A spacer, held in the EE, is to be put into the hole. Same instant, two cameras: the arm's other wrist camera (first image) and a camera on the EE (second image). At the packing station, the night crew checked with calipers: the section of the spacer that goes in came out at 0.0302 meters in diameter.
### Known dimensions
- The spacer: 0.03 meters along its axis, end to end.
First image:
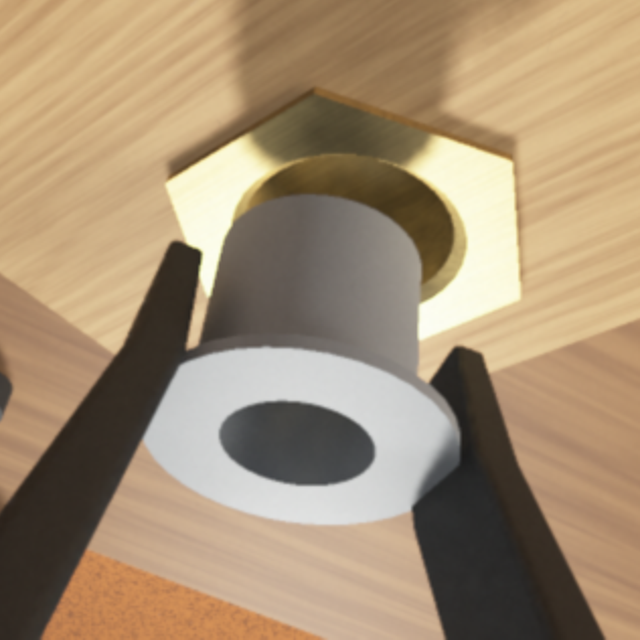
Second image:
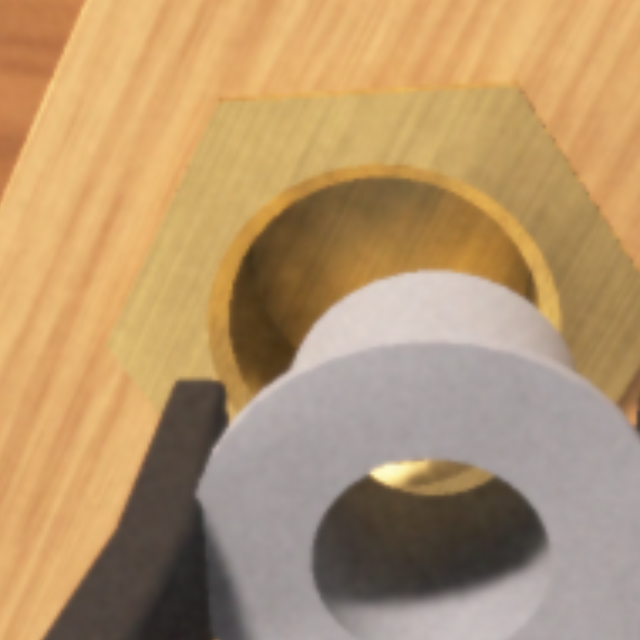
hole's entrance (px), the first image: (347, 242)
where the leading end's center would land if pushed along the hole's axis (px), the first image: (325, 216)
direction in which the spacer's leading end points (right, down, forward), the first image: [0.12, -0.66, 0.74]
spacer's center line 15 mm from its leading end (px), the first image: (309, 348)
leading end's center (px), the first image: (319, 266)
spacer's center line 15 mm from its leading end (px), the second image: (432, 479)
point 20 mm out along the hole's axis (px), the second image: (375, 417)
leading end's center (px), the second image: (434, 409)
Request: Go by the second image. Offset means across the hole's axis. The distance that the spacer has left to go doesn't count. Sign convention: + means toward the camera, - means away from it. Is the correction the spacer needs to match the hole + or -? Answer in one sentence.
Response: The correction is +.
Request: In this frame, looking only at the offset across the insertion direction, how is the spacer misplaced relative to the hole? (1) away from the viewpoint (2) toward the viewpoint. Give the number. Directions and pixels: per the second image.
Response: 1
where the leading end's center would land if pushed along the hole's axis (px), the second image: (434, 366)
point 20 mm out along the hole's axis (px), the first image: (337, 343)
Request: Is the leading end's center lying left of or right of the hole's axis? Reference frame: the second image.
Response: right
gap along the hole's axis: 10 mm
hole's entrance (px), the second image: (383, 334)
